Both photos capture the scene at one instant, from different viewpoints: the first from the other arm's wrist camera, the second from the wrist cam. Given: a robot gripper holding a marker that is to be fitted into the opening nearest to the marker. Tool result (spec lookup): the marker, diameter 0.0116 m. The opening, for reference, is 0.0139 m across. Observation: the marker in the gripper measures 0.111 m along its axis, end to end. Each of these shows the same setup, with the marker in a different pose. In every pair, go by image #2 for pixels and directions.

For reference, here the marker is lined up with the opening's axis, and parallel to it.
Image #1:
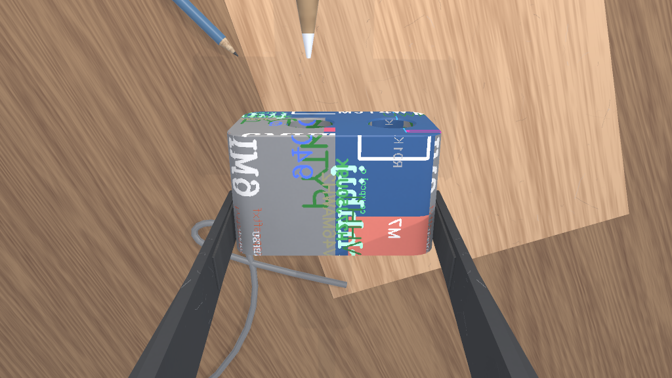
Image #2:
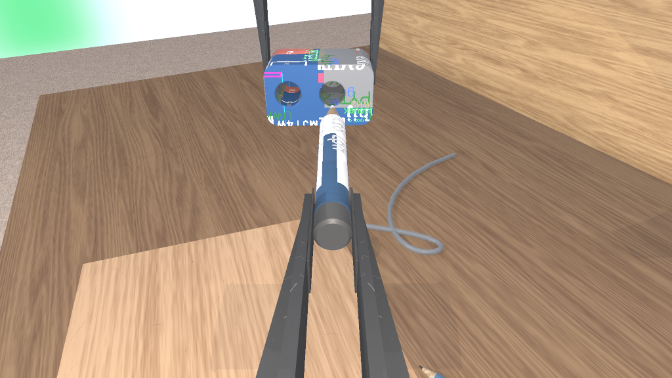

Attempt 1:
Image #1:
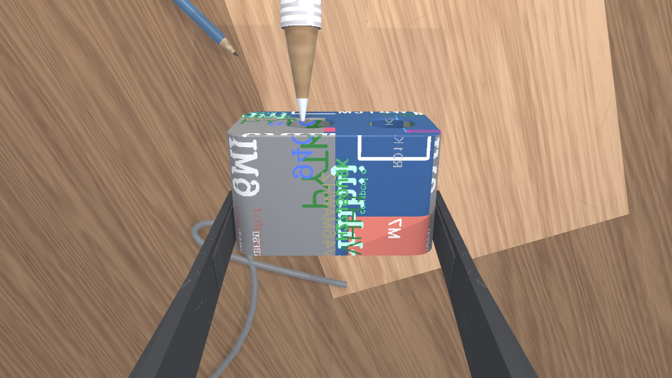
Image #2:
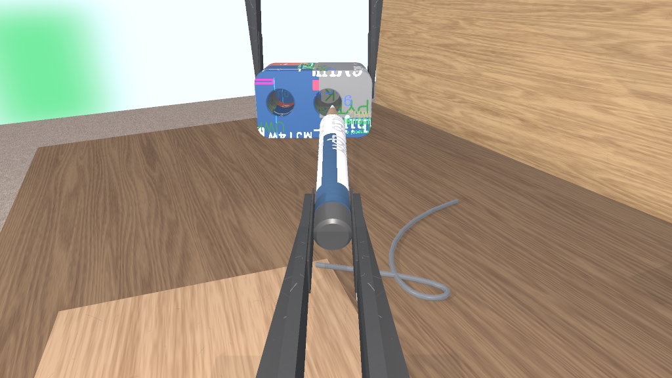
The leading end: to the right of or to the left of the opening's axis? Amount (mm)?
Right, 2 mm
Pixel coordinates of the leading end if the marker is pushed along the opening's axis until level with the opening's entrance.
(332, 105)
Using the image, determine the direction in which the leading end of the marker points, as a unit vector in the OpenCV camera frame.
[-0.01, -0.51, 0.86]

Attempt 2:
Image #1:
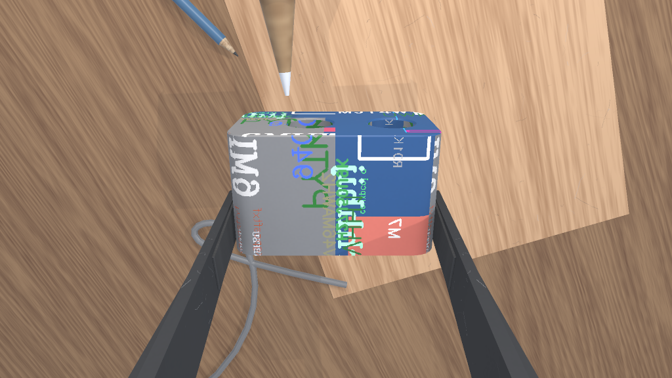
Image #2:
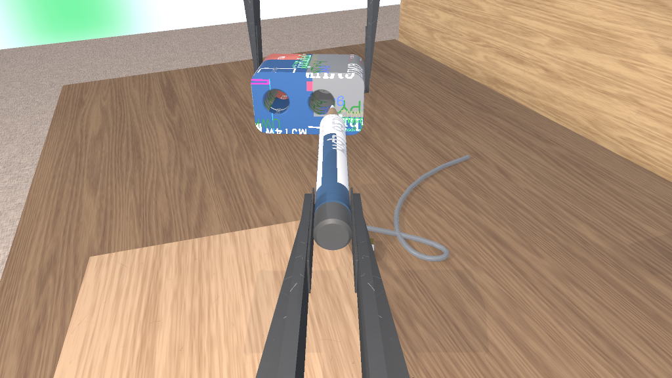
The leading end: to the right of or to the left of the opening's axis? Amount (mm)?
Right, 6 mm
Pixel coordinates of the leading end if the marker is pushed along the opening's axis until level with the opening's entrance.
(333, 100)
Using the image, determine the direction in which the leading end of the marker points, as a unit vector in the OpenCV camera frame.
[-0.01, -0.51, 0.86]

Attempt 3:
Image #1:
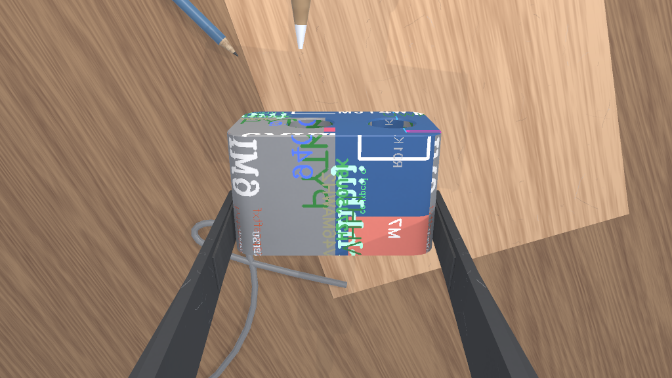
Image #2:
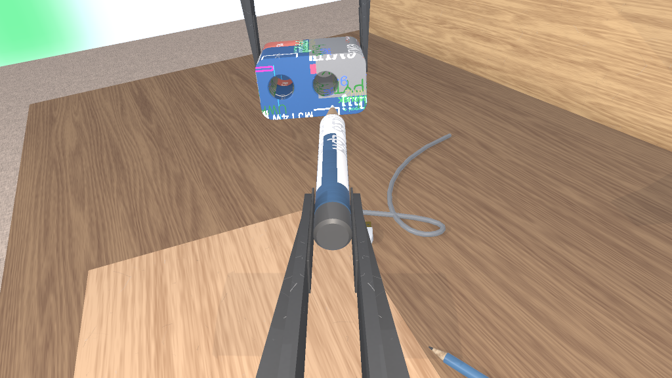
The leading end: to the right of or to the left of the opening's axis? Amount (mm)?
Right, 2 mm
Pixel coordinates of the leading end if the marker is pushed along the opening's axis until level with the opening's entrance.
(330, 92)
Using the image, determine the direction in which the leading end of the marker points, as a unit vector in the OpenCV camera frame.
[-0.01, -0.51, 0.86]

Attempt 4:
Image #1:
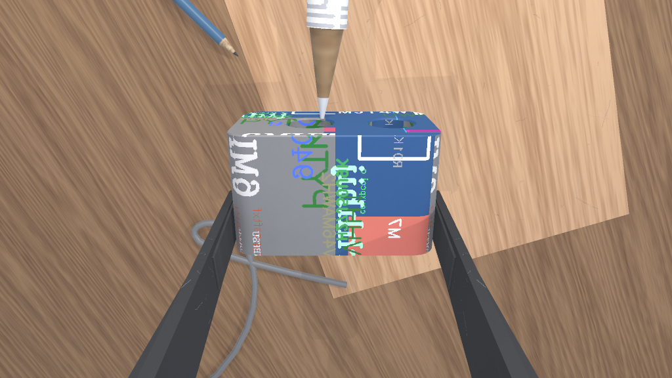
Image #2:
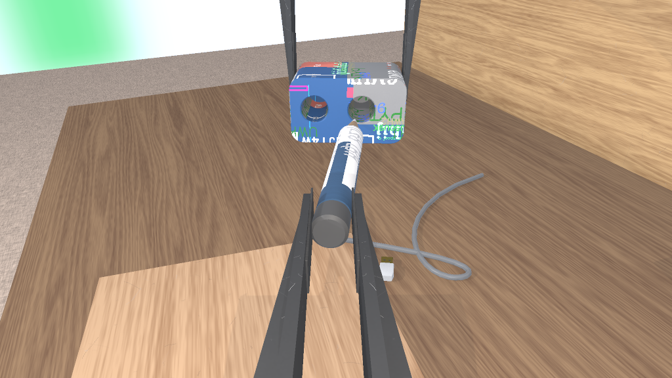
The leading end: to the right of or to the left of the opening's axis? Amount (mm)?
Left, 4 mm
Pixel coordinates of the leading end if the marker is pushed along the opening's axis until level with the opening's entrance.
(354, 120)
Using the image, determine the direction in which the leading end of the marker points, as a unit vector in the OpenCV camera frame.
[0.11, -0.44, 0.89]

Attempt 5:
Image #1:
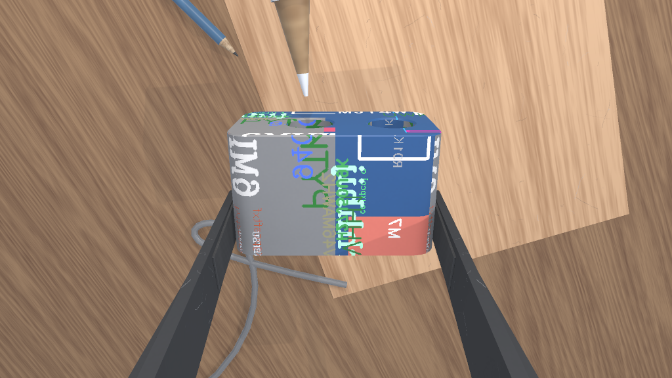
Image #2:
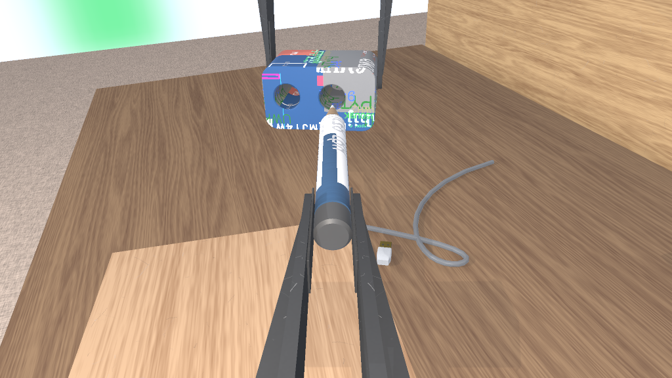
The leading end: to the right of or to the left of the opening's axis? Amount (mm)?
Right, 2 mm
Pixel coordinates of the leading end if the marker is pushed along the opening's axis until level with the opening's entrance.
(334, 101)
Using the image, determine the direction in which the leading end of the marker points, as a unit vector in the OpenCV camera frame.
[-0.01, -0.51, 0.86]
